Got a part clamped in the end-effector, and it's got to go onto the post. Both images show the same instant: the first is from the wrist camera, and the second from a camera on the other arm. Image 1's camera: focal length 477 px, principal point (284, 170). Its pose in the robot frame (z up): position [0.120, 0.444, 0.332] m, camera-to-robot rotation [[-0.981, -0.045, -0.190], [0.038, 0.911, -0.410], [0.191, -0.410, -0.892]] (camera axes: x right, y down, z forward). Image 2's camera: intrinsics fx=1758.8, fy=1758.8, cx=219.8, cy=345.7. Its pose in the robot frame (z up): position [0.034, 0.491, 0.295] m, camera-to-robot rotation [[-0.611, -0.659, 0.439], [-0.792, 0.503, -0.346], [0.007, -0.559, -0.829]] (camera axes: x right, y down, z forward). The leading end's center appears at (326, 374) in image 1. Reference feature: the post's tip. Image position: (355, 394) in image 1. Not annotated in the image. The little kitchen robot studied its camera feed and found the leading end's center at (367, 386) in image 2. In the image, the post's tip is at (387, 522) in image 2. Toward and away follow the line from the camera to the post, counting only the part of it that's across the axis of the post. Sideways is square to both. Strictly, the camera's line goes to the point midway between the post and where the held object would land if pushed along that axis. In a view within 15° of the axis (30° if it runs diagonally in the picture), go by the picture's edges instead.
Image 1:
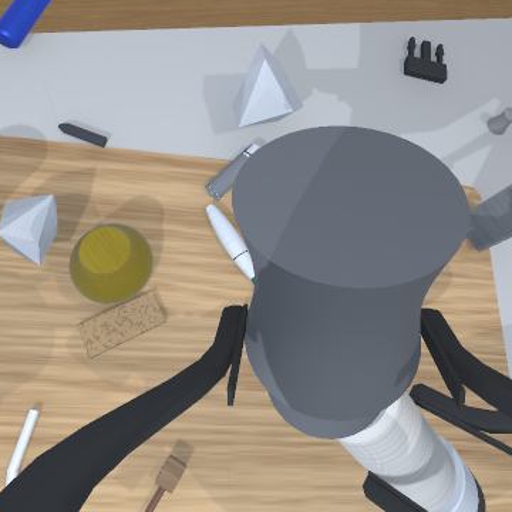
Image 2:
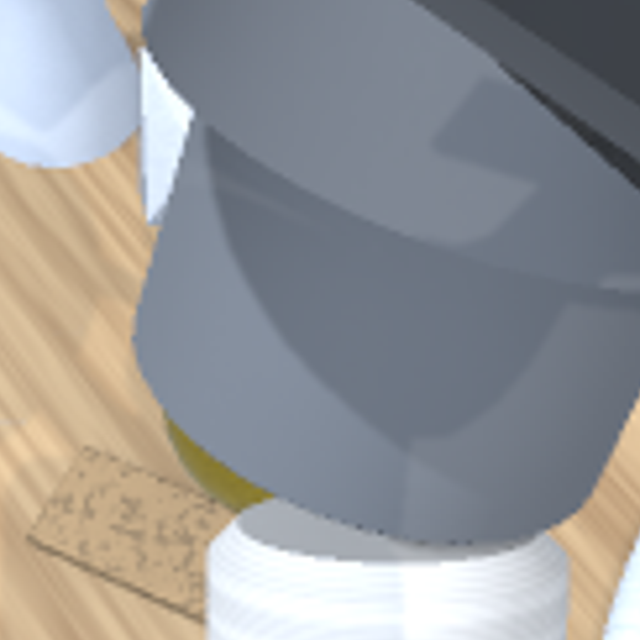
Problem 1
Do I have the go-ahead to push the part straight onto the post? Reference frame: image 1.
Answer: No. Tilt the part's rear end 21.4° to the left and 18.0° further from the camera, pivoting on its leading end. Move the part 2.7 mm to the right and 5.3 mm nearer to the camera. Then slide it straight on.
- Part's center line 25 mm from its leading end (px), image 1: (332, 324)
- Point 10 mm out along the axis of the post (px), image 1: (341, 377)
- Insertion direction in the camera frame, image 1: [0.46, 0.71, 0.53]
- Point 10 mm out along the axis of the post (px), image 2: (389, 378)
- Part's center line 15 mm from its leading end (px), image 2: (436, 204)
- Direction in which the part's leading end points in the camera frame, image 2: [-0.26, 0.82, 0.52]
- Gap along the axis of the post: 8.4 mm
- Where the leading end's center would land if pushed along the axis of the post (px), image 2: (366, 502)
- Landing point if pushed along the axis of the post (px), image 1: (338, 388)
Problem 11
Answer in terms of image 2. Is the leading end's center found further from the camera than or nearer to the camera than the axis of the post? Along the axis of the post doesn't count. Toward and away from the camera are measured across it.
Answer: Further
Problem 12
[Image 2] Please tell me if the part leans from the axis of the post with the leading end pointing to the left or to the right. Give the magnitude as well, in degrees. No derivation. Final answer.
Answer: 17.1° left
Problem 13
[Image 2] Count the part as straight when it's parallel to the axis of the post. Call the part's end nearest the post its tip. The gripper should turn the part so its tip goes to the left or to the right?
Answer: So the tip goes to the right.
